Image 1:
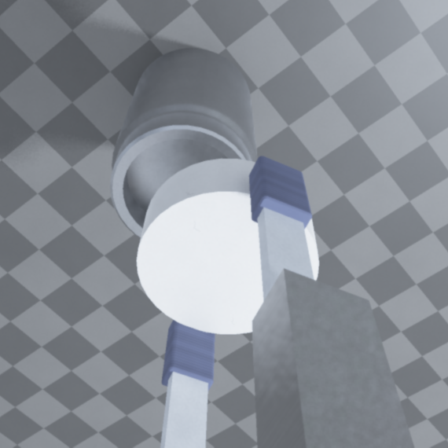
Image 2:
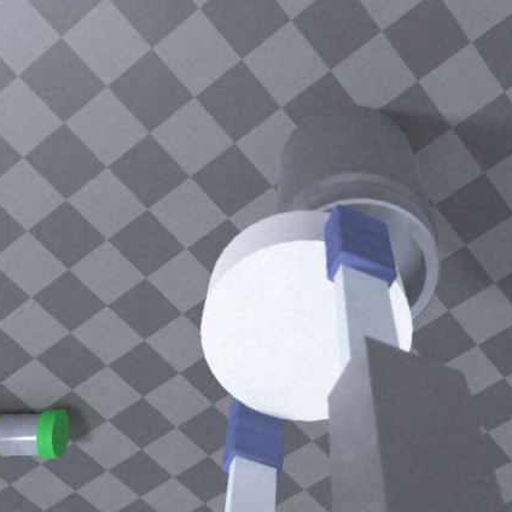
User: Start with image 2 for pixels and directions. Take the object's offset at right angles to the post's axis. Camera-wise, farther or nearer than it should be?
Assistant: Nearer

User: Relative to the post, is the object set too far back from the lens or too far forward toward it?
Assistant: Too far forward toward the lens, 4.4 mm.

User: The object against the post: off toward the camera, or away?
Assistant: toward the camera

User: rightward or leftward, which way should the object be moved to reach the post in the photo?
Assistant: rightward

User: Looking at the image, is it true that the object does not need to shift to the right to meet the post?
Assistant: No

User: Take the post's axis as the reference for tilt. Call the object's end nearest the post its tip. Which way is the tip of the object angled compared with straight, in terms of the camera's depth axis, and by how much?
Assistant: Away from the camera, 3°

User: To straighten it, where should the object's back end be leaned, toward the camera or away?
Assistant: It should be leaned away from the camera.
